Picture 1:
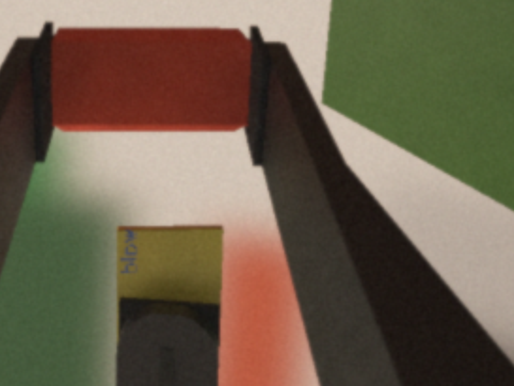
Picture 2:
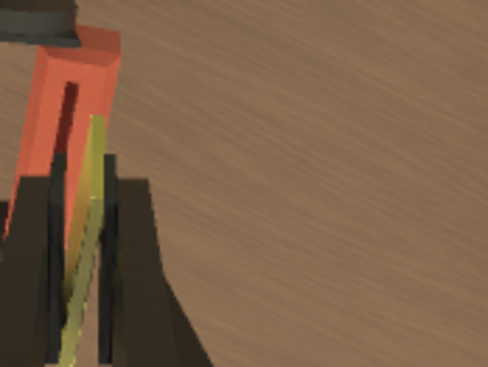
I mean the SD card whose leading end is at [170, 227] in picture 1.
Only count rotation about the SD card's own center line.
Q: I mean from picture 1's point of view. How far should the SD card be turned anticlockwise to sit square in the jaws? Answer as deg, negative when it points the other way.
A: -9
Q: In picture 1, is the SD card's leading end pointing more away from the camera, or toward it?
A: Toward
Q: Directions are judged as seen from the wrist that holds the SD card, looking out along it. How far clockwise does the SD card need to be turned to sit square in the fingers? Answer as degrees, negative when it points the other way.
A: -9
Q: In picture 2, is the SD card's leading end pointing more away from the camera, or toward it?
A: Away
